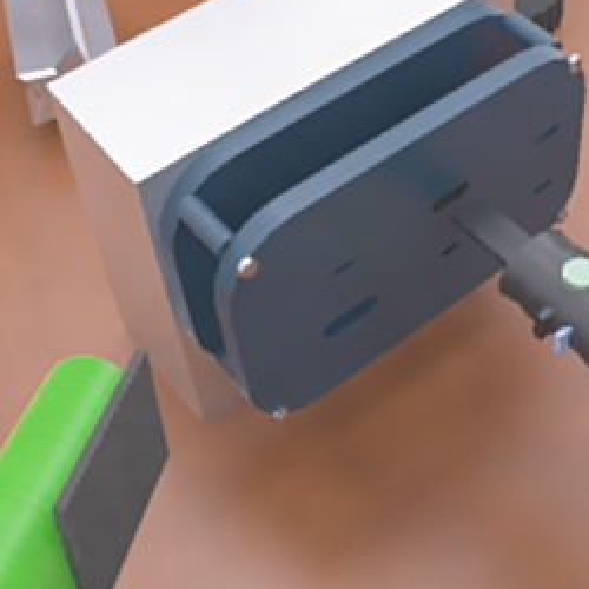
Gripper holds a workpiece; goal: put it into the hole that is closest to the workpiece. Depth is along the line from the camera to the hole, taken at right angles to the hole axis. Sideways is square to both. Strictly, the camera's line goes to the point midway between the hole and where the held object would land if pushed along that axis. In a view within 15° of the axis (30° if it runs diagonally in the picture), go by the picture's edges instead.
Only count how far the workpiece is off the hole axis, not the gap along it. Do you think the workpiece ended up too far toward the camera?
No

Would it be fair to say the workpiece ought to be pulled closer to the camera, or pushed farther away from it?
pulled
